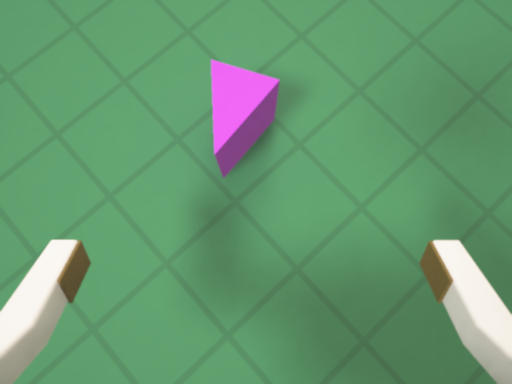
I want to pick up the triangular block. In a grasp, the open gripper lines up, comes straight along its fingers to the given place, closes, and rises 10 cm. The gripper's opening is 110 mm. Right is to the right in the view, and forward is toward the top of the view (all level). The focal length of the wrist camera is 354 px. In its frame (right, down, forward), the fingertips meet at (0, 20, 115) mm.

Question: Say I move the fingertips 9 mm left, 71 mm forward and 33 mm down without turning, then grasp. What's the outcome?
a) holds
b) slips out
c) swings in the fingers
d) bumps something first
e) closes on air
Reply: a

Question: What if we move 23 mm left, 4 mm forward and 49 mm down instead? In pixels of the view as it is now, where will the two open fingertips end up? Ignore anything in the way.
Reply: (87, 245) and (324, 245)

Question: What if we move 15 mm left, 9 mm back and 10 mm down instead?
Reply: (54, 279) and (370, 279)

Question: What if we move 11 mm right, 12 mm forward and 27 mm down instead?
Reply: (147, 223) and (416, 223)

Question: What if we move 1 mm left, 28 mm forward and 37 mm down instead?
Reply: (129, 190) and (377, 190)

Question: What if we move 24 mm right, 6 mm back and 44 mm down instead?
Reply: (184, 268) and (431, 268)

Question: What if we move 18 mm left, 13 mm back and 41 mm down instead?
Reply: (85, 286) and (340, 286)
